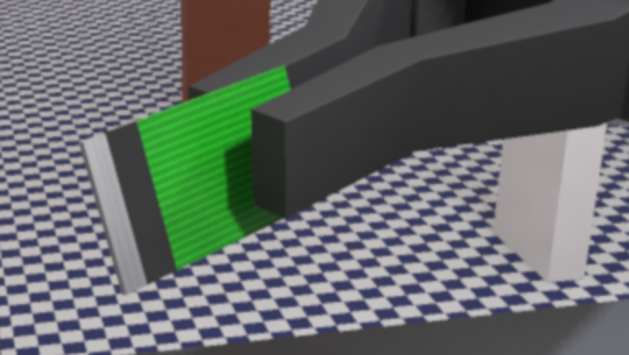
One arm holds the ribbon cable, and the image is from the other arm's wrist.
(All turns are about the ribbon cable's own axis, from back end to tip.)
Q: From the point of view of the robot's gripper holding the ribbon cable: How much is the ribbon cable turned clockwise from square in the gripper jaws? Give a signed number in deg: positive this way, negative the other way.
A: 21

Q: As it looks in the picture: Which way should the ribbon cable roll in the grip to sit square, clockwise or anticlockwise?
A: Clockwise

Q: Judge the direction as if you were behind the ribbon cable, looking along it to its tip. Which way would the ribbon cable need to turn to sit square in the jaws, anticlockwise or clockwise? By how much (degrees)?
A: Anticlockwise, 21°
